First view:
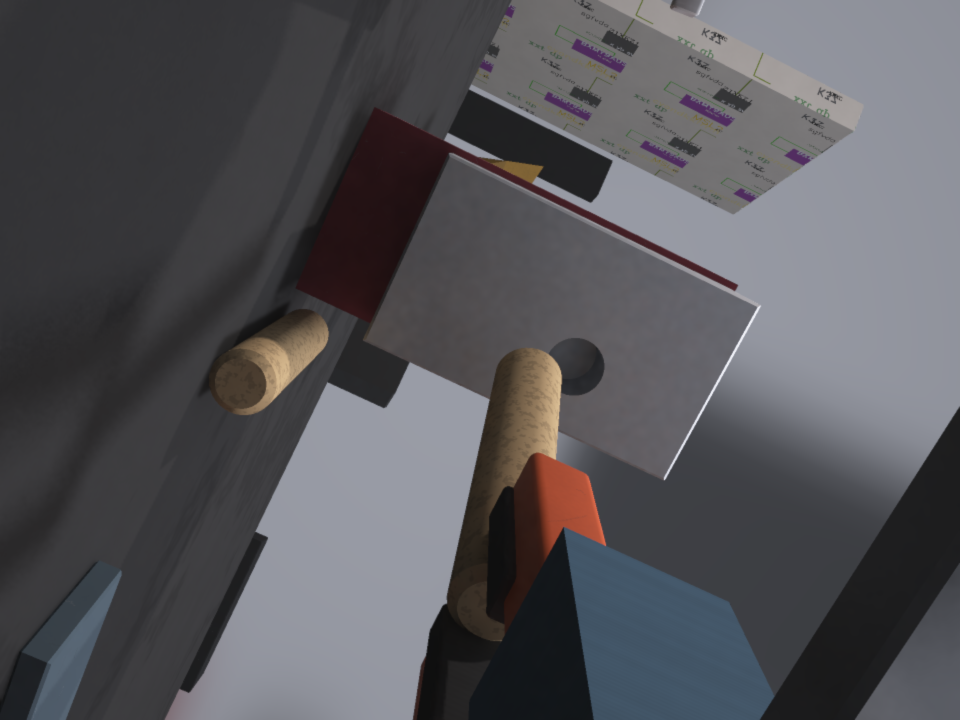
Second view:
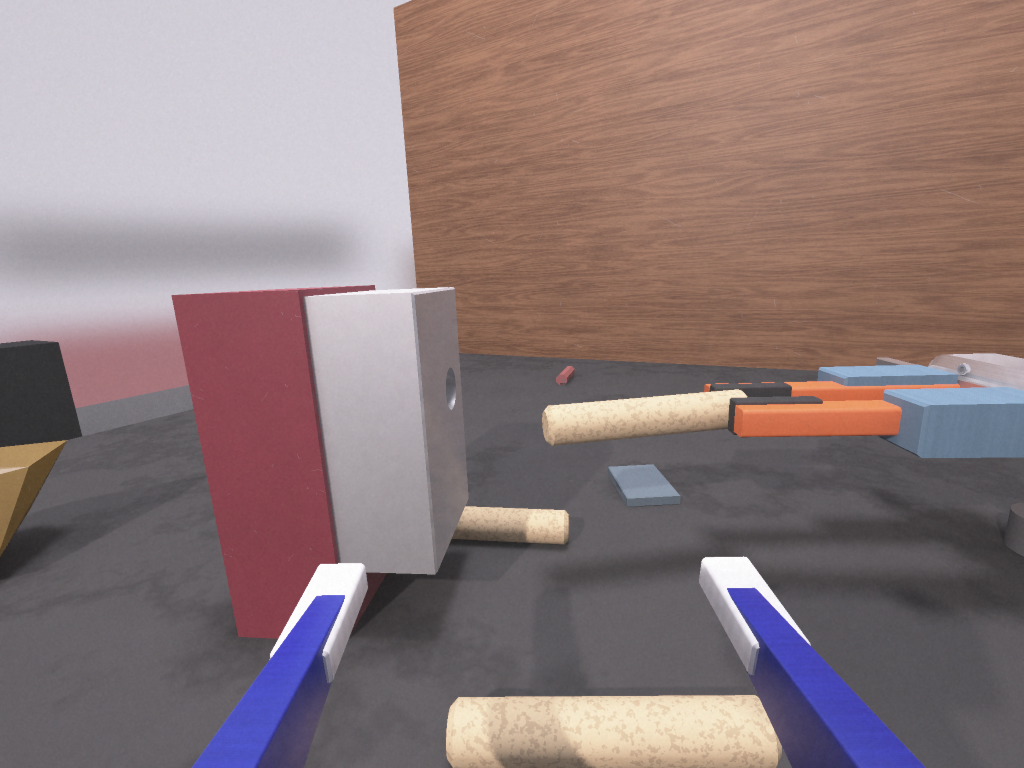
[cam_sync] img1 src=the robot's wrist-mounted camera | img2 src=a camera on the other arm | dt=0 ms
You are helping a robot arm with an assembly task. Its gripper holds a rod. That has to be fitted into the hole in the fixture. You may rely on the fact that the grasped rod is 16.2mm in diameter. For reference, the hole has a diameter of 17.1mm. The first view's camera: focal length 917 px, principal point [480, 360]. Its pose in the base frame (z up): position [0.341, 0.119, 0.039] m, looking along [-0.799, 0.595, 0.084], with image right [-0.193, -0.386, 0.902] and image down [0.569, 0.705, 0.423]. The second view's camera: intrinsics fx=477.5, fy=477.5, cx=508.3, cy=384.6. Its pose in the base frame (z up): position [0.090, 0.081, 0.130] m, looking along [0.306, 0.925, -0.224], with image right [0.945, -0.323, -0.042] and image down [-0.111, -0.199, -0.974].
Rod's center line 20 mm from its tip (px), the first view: [523, 413]
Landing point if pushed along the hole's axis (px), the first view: [523, 344]
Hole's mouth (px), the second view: [451, 388]
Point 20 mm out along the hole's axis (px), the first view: [581, 383]
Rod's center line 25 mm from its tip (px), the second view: [605, 420]
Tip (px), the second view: [545, 426]
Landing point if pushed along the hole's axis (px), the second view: [454, 426]
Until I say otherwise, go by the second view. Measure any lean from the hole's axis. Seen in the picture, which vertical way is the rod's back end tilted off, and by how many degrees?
Up, 4.3°
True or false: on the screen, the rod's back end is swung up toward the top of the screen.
True
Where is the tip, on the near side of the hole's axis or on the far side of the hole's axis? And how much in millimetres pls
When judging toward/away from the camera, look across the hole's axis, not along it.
Far side, 4.8 mm
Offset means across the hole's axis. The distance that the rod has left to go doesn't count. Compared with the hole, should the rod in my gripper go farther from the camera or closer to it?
It should go closer to the camera.
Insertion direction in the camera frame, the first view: [0.01, -0.21, 0.98]
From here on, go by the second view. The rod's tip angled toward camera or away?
toward
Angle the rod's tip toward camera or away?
away
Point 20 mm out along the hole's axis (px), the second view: [500, 387]
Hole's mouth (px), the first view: [574, 367]
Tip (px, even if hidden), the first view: [528, 374]
